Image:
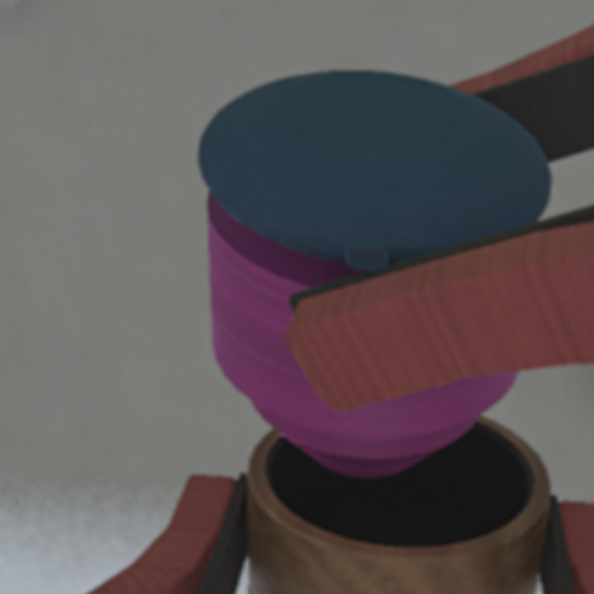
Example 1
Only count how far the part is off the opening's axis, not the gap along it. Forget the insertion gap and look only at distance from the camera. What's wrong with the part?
Too far from the camera.

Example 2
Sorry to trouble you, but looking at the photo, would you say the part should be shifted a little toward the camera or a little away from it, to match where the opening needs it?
toward

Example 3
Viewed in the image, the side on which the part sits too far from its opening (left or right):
Left

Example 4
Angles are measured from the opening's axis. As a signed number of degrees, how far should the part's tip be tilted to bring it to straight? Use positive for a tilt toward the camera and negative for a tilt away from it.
+7°
